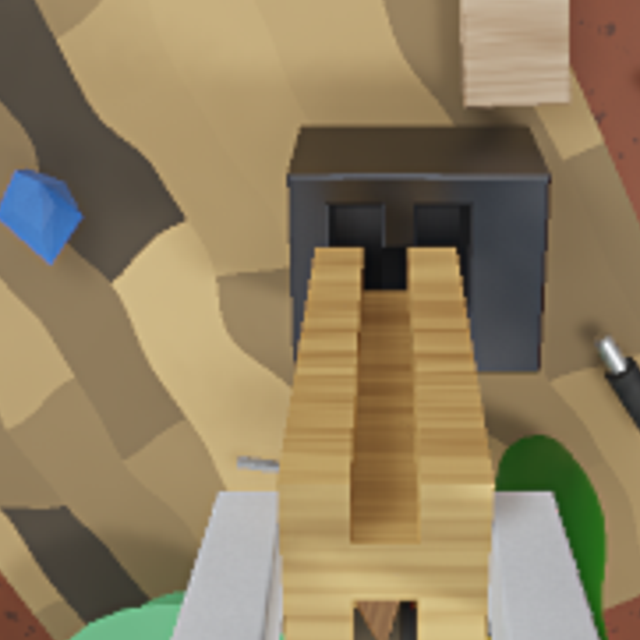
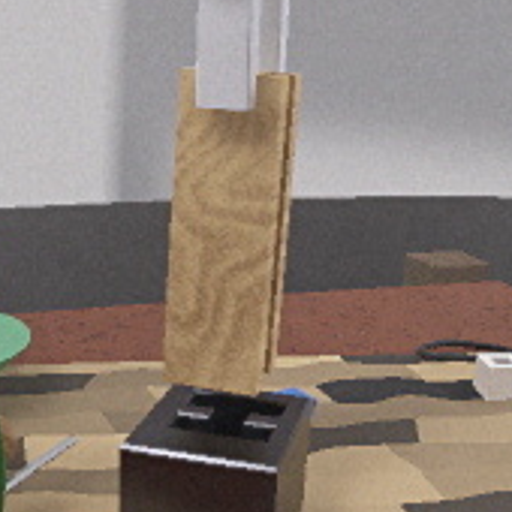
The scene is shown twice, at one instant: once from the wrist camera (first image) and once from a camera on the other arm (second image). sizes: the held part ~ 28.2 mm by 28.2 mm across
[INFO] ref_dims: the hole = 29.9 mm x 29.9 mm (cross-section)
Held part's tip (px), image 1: (385, 312)
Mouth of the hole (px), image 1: (399, 273)
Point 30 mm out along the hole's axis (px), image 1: (400, 332)
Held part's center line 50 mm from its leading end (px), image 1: (385, 429)
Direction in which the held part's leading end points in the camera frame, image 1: [0.00, -0.37, 0.93]
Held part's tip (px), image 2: (221, 372)
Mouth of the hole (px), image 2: (228, 414)
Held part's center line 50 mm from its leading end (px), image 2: (232, 211)
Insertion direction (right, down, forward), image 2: [-0.06, 0.93, 0.35]
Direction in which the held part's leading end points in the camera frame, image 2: [-0.08, 0.93, 0.35]
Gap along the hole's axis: 12.3 mm
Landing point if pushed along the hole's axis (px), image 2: (219, 409)
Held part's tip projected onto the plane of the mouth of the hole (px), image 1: (385, 289)
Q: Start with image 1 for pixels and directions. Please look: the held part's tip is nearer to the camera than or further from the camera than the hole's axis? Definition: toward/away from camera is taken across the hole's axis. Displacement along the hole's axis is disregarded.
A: Further
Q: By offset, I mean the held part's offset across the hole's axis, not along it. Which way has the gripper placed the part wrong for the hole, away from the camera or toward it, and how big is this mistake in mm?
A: Away from the camera, 3.7 mm.
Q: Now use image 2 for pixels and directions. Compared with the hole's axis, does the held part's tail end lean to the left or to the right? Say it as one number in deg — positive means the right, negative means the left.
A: +1
